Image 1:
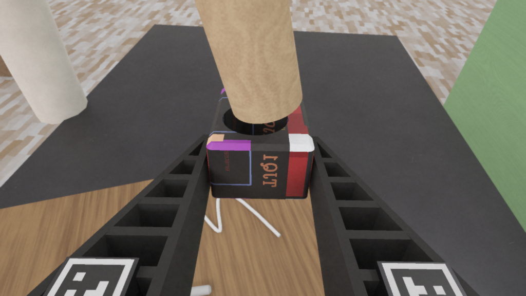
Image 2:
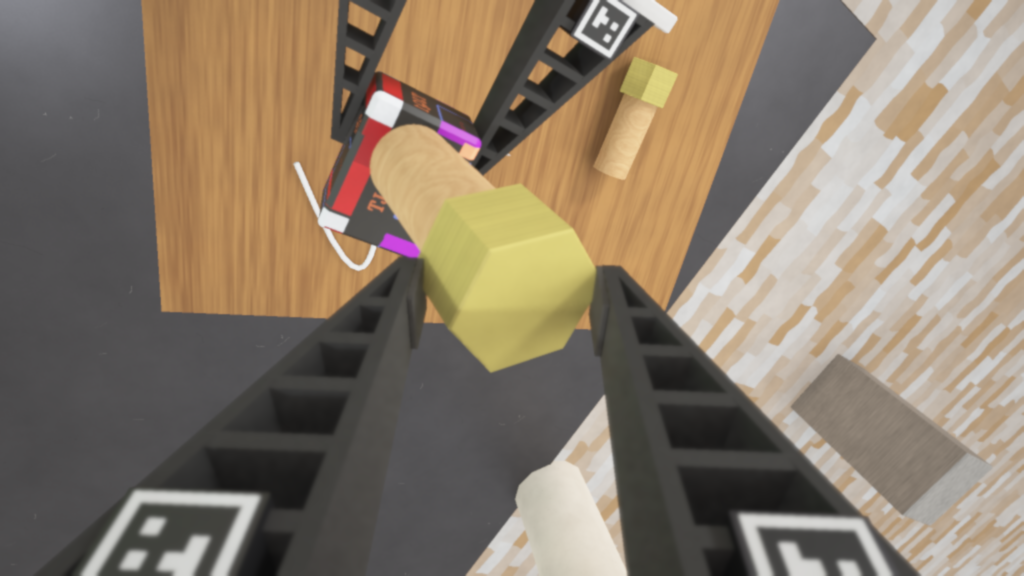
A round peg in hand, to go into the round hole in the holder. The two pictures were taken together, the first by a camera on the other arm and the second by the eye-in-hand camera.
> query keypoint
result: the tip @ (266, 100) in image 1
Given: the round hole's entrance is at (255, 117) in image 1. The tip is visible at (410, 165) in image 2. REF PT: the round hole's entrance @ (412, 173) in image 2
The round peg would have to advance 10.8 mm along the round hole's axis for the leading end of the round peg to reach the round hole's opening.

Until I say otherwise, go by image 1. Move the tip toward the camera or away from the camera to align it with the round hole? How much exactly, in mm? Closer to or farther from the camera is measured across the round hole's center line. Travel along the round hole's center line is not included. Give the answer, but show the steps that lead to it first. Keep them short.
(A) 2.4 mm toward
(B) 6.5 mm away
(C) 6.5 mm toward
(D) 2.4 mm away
Image 1: tip at (266, 100), round hole at (255, 117)
Image 2: tip at (410, 165), round hole at (412, 173)
Let g be the gap along the axis, d the offset away from image 1's camera, and s the offset to the right in image 1
s ≈ 4.2 mm
In image 1 it looks 6.2 mm out along the axis: 0.87 g + 0.49 d - 0.01 s = 6.2
In image 2 it looks -2.6 mm out along the axis: 0.41 g + 0.77 d - 0.49 s = -2.6
Solving: g = 10.8 mm, d = -6.5 mm
Answer: B
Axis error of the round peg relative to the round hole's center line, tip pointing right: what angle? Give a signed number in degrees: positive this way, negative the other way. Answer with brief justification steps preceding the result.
Tip at (266, 100)
30 mm back along its center line: (246, 19)
If it were straight, that would be at (269, 13)
The difference has a component of 22.2 px left
At about 3.25 px/mm, that's 22.2 / 3.25 = 6.8 mm
Its back end leans asin(6.8 / 30) = 13° that way, so its tip points right
Answer: 13
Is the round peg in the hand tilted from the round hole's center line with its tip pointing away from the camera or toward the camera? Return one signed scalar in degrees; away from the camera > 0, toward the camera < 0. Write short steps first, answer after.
If it were straight, the round peg would be seen about 64° from end-on
It's seen about 57° from end-on
Its back end leans 64 - 57 = 7° toward the camera, so its tip points away from the camera
Answer: 7
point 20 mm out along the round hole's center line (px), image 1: (255, 70)
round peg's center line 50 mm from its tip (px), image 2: (472, 236)
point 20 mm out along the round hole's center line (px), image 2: (416, 199)
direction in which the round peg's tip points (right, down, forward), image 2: [-0.45, -0.53, 0.72]
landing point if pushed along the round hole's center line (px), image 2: (408, 152)
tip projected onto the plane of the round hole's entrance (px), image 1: (265, 125)
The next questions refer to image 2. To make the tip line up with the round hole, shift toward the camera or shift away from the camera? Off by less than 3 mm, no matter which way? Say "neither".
away
